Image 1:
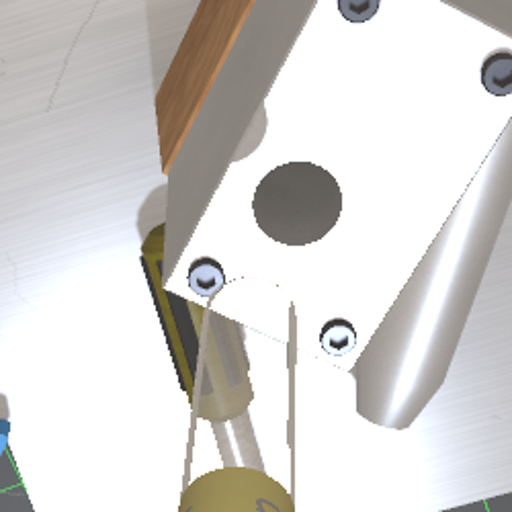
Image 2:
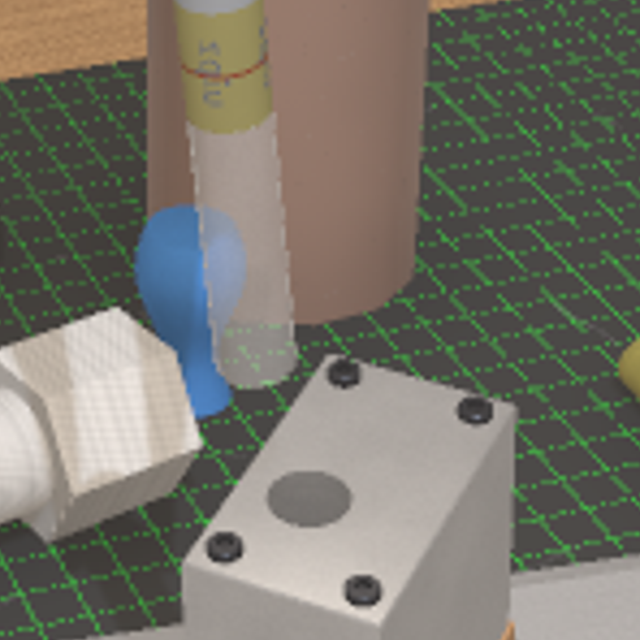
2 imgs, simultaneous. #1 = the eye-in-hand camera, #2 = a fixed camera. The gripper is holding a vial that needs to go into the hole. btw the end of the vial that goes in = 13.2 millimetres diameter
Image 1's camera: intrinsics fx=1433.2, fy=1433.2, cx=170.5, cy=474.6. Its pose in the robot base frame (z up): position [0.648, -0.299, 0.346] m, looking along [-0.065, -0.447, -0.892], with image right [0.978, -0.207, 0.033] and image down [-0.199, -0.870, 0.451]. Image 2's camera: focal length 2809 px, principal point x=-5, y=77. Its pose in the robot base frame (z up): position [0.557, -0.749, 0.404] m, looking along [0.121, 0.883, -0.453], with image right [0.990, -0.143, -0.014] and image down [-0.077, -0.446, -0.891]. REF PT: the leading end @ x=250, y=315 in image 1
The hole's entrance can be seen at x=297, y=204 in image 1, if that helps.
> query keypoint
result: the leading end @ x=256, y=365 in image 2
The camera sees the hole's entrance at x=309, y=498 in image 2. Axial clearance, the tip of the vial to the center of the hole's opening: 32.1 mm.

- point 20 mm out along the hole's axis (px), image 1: x=304, y=256
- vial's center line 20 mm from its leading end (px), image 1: x=245, y=384
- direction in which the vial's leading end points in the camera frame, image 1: [0.08, -0.54, 0.84]
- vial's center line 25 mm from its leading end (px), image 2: x=243, y=242
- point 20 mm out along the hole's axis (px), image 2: x=307, y=407
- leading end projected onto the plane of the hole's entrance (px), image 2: x=260, y=513
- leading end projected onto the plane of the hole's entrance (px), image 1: x=245, y=225

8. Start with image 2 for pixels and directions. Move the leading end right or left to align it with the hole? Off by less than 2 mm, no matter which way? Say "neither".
right

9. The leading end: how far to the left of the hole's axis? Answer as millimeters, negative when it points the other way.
8

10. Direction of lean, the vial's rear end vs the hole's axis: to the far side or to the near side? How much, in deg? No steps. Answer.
0°

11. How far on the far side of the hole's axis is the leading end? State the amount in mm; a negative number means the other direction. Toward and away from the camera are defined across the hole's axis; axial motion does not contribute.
-4

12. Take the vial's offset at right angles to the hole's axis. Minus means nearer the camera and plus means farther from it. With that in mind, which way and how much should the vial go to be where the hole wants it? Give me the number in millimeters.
+4 mm

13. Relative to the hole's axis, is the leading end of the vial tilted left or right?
right

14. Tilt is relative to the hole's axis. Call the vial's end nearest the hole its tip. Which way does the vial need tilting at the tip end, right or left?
Left

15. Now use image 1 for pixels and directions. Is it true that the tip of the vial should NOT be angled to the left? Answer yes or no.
no

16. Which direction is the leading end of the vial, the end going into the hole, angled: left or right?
right
